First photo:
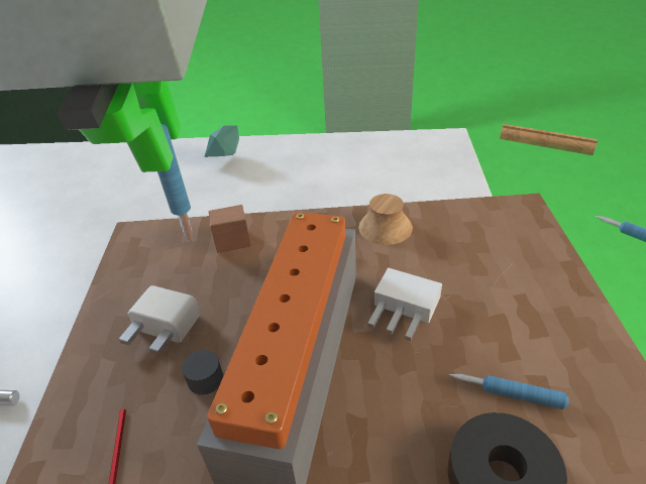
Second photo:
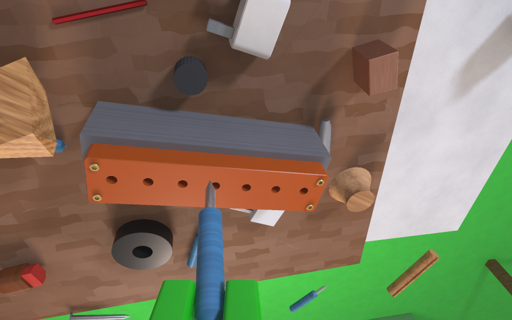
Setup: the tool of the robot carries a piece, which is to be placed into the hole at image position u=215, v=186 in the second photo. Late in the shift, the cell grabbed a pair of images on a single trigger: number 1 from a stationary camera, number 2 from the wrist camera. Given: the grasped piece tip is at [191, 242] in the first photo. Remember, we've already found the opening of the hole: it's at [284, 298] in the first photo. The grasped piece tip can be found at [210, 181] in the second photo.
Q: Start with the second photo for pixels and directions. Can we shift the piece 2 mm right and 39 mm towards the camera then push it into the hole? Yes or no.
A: No. That move goes the wrong way. Swing the piece's tail end 3° right, pivoting on its tip. Shift the piece 2 mm right and 39 mm away from the camera. Then slide it straight in.
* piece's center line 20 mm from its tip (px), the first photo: [180, 209]
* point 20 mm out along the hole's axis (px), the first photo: [280, 270]
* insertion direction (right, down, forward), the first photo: [0.05, 0.76, 0.65]
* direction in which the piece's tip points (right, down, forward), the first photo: [0.05, 0.73, 0.69]
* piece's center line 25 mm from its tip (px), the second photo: [210, 224]
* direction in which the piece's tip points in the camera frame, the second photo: [-0.12, -0.59, 0.80]
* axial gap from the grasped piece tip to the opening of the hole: 42 mm
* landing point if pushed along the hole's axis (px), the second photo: [206, 131]
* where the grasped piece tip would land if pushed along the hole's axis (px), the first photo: [209, 303]
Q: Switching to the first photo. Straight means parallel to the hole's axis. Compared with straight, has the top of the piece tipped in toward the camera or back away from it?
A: It has tipped 3 degrees in toward the camera.
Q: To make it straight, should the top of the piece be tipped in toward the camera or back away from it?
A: It should be tipped 3 degrees back away from the camera.
